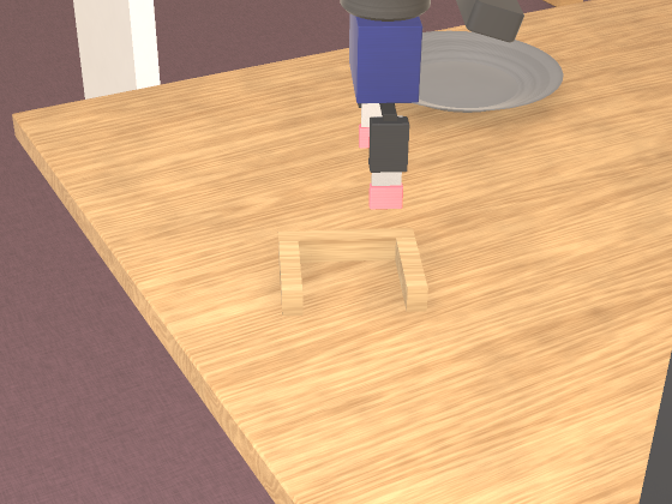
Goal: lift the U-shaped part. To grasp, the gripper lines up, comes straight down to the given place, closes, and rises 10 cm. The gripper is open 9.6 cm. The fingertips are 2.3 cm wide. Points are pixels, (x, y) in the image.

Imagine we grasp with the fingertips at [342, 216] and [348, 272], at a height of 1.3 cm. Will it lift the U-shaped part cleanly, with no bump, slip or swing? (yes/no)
yes
